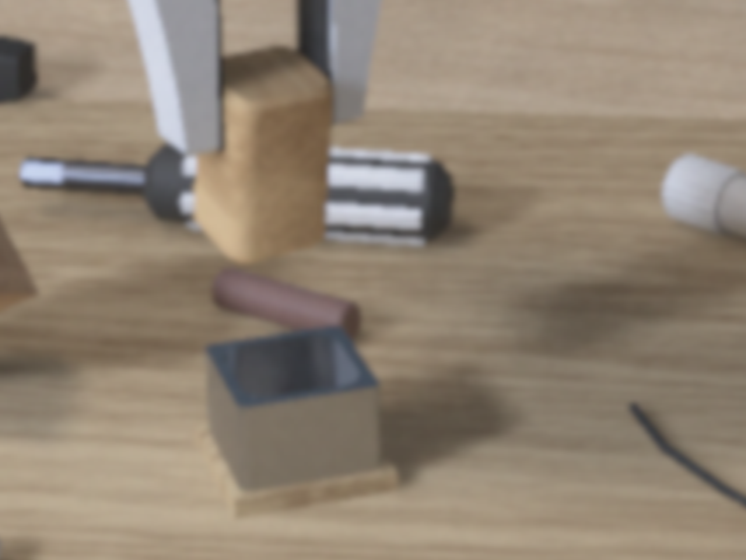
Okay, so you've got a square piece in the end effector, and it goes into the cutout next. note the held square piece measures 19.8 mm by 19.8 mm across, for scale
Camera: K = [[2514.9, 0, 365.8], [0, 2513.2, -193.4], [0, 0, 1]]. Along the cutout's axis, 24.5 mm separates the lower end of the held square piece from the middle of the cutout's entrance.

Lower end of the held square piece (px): (259, 231)
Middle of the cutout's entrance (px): (291, 365)
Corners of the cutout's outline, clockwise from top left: (218, 348), (331, 331), (365, 382), (248, 401)
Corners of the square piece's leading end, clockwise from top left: (195, 218), (279, 198), (324, 244), (237, 265)
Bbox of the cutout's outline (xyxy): [218, 331, 365, 401]
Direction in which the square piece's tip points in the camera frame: [-0.05, 0.93, 0.37]
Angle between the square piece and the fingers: 8.7 deg
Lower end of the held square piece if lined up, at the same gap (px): (287, 240)
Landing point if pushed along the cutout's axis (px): (263, 355)
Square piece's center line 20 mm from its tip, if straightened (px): (256, 127)
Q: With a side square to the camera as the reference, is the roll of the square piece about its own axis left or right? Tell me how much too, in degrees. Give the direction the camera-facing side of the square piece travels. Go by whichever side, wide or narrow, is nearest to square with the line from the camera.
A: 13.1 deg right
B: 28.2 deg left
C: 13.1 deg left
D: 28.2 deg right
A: D
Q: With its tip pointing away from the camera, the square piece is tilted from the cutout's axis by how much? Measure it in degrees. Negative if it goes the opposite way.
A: 7.8
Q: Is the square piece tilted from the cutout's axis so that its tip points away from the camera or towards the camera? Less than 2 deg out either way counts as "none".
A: Away
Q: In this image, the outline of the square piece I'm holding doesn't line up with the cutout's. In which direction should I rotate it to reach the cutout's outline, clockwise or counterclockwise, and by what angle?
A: Clockwise, 12.0°.
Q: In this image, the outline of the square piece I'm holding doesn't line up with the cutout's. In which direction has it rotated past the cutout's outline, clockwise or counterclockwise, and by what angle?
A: Counterclockwise, 12.0°.
